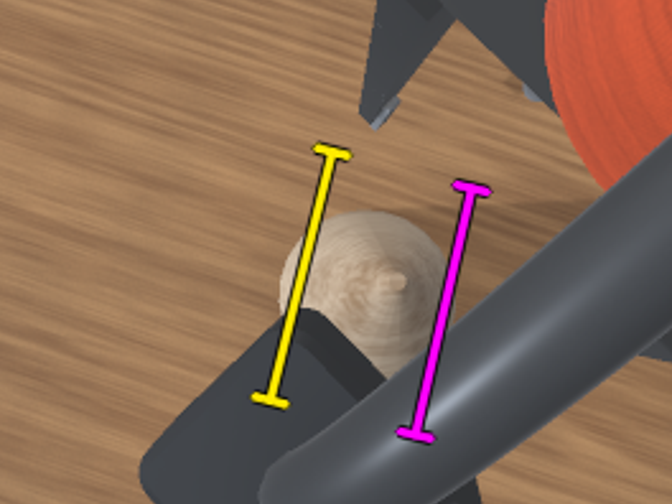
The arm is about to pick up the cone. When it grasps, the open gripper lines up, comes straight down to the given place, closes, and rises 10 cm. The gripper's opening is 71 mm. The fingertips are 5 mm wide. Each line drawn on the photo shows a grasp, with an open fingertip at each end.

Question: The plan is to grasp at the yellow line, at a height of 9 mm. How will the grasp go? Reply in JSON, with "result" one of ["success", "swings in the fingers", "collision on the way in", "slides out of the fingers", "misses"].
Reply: {"result": "slides out of the fingers"}
